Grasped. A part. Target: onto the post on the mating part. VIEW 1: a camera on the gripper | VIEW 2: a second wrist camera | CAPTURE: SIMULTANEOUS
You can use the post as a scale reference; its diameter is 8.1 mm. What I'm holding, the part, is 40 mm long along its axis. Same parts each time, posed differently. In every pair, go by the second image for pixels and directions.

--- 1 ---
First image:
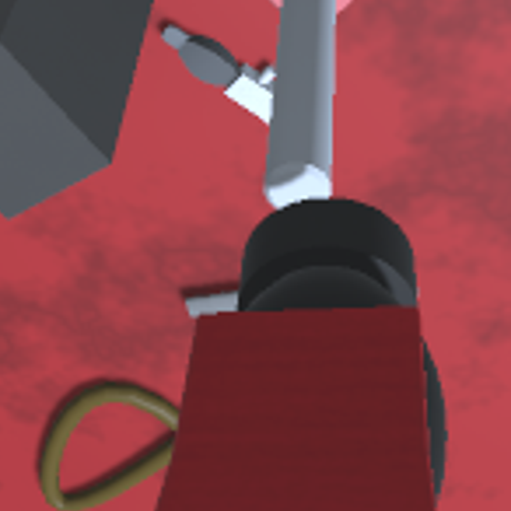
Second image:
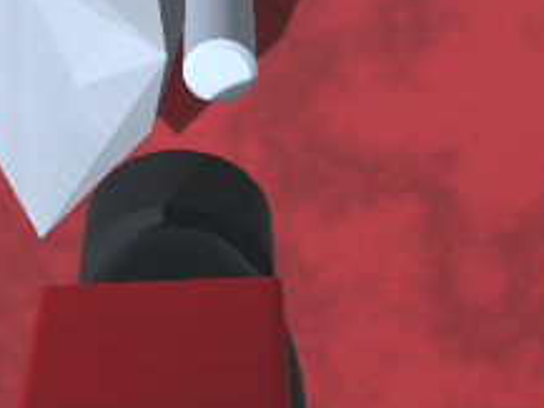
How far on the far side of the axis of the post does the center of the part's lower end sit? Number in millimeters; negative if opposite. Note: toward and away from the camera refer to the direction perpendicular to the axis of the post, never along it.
5.4
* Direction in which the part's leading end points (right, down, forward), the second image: [0.01, -0.46, 0.89]

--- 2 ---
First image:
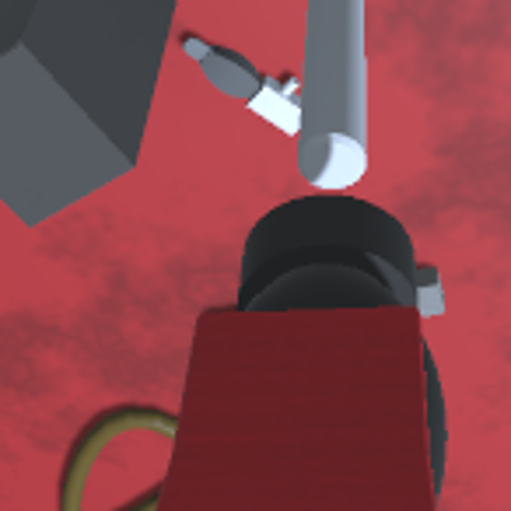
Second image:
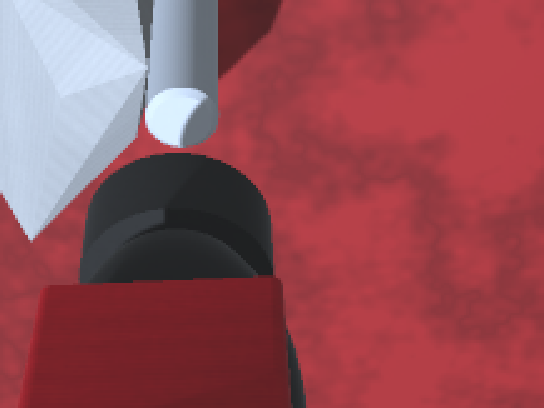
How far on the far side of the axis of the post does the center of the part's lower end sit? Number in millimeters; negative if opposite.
0.0
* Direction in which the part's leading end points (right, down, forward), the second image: [0.01, -0.44, 0.90]
